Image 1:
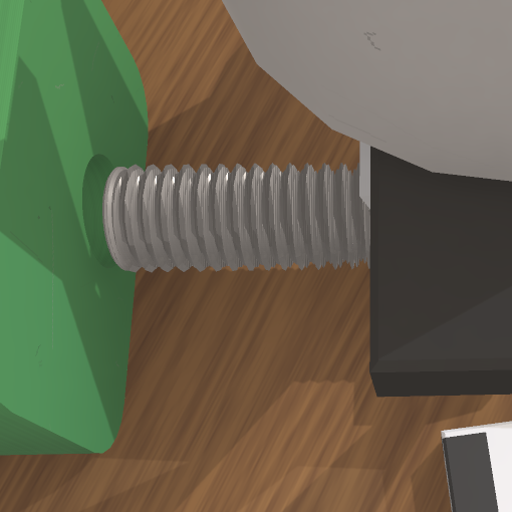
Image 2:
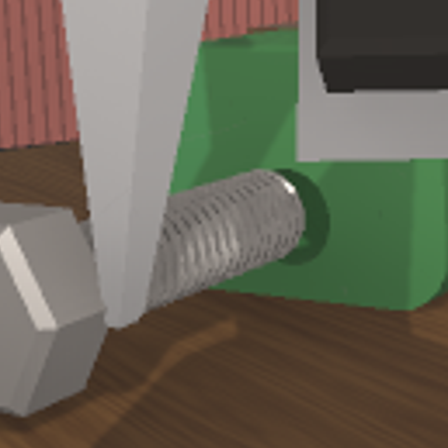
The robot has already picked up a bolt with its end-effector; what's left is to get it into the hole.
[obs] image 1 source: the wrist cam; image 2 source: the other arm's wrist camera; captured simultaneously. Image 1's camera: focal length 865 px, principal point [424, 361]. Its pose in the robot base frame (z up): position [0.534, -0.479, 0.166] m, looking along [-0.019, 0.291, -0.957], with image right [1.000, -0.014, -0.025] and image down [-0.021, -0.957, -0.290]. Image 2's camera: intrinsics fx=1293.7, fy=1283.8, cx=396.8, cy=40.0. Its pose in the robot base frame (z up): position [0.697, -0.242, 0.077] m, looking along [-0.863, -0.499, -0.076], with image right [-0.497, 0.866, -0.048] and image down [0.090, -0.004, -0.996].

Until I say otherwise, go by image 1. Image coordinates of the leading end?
[121, 219]
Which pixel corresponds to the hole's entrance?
[105, 211]
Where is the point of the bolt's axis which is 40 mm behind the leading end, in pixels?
[334, 216]
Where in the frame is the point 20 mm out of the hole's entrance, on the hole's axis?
[210, 209]
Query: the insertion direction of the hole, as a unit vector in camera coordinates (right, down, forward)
[-1.00, 0.02, 0.02]
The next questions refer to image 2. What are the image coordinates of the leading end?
[268, 213]
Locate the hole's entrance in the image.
[288, 217]
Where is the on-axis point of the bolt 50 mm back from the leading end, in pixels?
[106, 270]
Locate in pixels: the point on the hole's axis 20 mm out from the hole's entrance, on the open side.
[232, 237]
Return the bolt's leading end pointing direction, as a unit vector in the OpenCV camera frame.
[0.51, -0.09, 0.86]
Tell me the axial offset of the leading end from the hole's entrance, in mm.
3.8 mm
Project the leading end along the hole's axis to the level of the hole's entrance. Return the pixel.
[278, 209]
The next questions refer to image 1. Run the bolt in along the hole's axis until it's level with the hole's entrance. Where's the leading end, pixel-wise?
[101, 219]
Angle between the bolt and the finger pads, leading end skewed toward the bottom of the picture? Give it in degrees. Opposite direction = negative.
-1
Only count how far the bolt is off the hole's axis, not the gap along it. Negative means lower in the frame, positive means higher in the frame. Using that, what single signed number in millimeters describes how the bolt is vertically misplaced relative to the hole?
-1.4 mm
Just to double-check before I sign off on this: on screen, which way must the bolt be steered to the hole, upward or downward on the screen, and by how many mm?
Upward, 1.4 mm
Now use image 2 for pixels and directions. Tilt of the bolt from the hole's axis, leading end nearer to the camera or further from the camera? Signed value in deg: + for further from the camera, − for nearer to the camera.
-1
